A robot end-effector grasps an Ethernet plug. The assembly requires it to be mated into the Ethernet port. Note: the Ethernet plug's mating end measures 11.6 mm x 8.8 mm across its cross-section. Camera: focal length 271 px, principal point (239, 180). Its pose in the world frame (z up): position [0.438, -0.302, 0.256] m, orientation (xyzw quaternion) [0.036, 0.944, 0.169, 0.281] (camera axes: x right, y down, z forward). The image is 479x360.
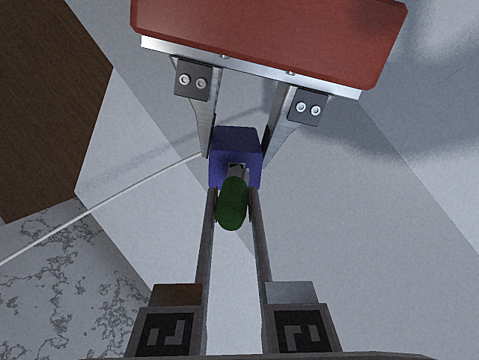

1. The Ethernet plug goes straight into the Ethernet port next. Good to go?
No. Swing the Ethernet plug's back end 7° right, pivoting on its tip. Roll it 29° clockwise, as seen from its back end. Shift the Ethernet plug 1.5 mm left. Then guide it straight in.
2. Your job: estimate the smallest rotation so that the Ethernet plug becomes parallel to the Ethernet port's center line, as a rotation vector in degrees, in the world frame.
[-2, -7, 0]
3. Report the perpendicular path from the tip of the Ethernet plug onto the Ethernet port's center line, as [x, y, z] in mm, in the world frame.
[1.3, -0.2, 0.8]
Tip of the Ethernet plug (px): (238, 174)
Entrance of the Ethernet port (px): (235, 174)
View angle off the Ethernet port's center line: 28°
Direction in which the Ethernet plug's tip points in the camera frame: [0.10, -0.48, 0.87]
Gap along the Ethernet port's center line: 0.8 mm
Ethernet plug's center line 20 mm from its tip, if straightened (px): (239, 194)
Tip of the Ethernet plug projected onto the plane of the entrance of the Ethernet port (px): (238, 174)
